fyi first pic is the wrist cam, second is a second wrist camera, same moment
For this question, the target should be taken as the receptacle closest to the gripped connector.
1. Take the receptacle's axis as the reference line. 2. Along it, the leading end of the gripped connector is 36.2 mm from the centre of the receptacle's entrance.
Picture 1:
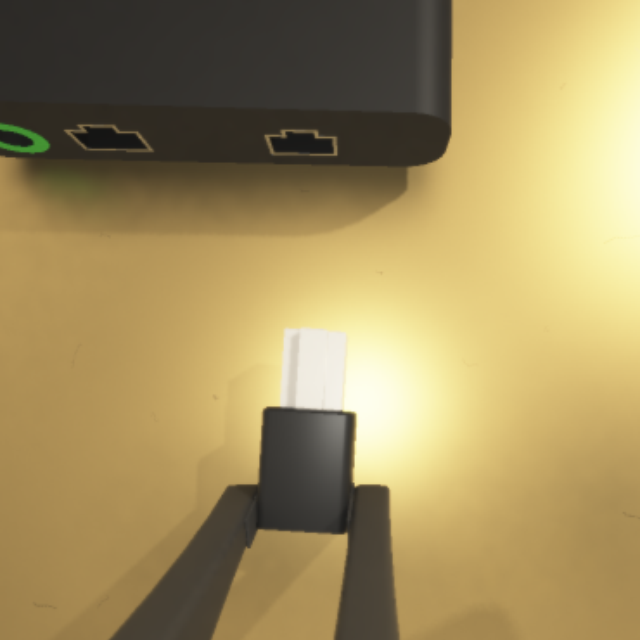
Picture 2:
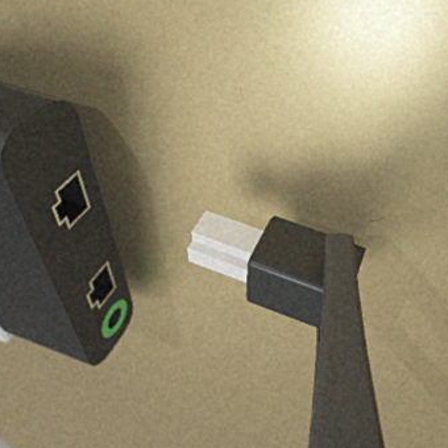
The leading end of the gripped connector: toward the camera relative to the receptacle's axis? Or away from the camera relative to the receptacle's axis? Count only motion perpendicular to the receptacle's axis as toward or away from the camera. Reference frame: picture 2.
toward
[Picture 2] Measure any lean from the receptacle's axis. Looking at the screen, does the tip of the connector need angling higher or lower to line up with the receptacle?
Lower
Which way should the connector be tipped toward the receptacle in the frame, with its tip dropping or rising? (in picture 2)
dropping
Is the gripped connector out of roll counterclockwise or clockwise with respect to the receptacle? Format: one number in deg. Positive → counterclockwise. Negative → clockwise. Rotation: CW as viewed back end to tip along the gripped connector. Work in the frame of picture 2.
3
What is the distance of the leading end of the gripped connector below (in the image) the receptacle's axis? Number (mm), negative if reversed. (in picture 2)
-0.9
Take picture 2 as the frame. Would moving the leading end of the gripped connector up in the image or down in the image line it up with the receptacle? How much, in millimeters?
down, 0.9 mm
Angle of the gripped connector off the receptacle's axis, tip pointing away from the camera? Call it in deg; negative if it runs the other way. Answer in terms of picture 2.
-3
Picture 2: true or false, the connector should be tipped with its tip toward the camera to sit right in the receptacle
false
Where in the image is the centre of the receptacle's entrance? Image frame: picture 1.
(302, 145)
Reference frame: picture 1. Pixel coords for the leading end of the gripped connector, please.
(317, 332)
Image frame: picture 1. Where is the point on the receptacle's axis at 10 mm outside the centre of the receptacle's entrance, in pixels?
(302, 197)
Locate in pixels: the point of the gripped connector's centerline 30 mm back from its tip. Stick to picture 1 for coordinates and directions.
(307, 486)
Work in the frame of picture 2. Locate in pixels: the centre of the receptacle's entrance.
(73, 199)
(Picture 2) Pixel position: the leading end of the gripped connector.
(199, 236)
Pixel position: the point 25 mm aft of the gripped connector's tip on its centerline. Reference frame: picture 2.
(299, 272)
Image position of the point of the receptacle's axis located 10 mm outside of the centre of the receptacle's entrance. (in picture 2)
(107, 210)
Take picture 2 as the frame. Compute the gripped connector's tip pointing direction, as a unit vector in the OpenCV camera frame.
[-0.94, -0.30, 0.15]
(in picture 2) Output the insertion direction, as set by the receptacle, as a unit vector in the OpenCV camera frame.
[-0.95, -0.25, 0.19]
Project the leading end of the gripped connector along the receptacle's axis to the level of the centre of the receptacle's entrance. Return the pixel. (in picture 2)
(67, 194)
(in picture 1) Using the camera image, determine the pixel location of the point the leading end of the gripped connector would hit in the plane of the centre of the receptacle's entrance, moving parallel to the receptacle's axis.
(317, 143)
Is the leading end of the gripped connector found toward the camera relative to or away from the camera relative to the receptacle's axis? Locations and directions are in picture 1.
toward
